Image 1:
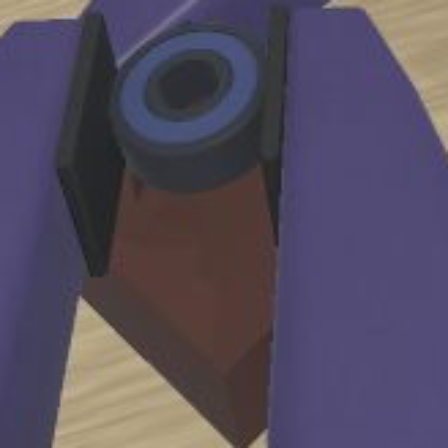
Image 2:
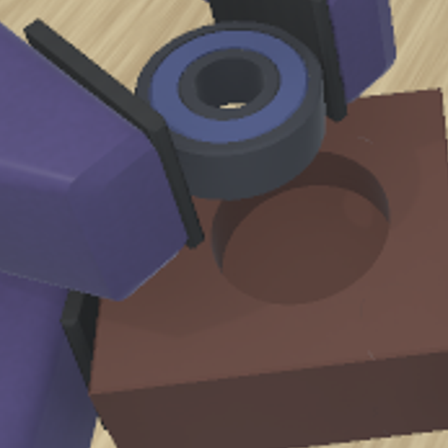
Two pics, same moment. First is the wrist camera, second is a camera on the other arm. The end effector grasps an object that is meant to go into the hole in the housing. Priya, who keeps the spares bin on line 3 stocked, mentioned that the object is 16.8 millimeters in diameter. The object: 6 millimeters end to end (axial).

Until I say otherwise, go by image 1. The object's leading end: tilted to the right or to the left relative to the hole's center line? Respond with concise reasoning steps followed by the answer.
Leading end at (203, 123)
10 mm back along its center line: (178, 59)
If it were straight, that would be at (190, 58)
The difference has a component of 11.3 px to the left
At about 10.38 px/mm, that's 11.3 / 10.38 = 1.1 mm
Its back end leans asin(1.1 / 10) = 6° that way, so its leading end points to the right
Answer: Right

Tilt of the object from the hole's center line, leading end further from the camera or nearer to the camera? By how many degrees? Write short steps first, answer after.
Leading end at (203, 123)
10 mm back along its center line: (178, 59)
If it were straight, that would be at (190, 58)
The difference has a component of 2.9 px further from the camera
At about 7.7 px/mm, that's 2.9 / 7.7 = 0.4 mm
Its back end leans asin(0.4 / 10) = 2° that way, so its leading end points nearer to the camera
Answer: 2 deg nearer

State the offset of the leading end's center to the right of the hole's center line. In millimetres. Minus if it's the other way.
+0.2

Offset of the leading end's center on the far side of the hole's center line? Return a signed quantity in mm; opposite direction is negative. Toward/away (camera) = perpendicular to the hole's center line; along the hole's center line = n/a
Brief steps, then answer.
Image 1: leading end at (203, 123), hole at (209, 162)
Image 2: leading end at (234, 128), hole at (300, 223)
Let g be the gap along the axis, d the offset away from image 1's camera, and s the offset to the right in image 1
s ≈ 0.2 mm
In image 1 it looks 3.9 mm out along the axis: 0.61 g + 0.79 d = 3.9
In image 2 it looks 10.1 mm out along the axis: 0.57 g - 0.56 d - 0.6 s = 10.1
Solving: g = 13.0 mm, d = -5.1 mm
Answer: -5.1

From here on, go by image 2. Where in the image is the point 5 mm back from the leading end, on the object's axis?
(230, 91)

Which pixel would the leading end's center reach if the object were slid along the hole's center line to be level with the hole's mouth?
(256, 207)

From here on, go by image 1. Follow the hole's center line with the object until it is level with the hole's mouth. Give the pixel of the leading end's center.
(219, 199)
